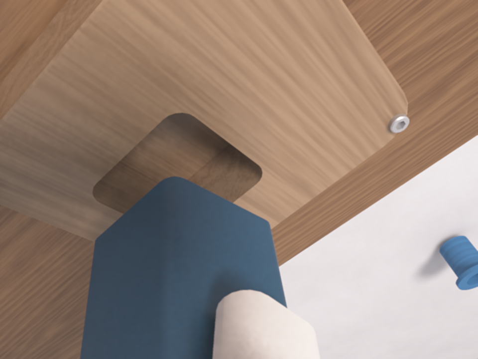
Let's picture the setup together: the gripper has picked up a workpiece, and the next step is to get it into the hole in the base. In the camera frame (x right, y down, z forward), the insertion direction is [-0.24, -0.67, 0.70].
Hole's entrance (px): [181, 183]
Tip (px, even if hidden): [183, 230]
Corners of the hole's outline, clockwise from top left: [83, 195], [178, 104], [269, 173], [183, 242]
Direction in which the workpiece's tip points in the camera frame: [-0.12, -0.74, 0.66]
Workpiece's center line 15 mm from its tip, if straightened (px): [194, 284]
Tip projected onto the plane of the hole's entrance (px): [175, 189]
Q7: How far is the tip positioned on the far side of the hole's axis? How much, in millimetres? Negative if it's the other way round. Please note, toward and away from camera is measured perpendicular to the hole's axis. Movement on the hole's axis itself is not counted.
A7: 1.5
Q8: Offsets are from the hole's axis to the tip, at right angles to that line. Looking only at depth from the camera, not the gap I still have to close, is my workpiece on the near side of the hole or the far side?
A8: It's on the far side.
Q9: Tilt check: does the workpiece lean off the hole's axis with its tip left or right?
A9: Right
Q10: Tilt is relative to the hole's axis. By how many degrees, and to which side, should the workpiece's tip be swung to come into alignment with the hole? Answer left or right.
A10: 7 degrees, left
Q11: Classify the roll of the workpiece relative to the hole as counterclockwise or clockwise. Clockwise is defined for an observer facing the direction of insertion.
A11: Counterclockwise
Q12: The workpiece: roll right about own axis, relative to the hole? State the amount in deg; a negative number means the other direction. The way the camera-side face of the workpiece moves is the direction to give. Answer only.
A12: -6
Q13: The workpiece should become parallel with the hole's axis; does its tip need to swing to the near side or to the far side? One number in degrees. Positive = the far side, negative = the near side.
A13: 4
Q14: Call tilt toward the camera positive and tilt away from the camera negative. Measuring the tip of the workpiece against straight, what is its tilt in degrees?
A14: +4°
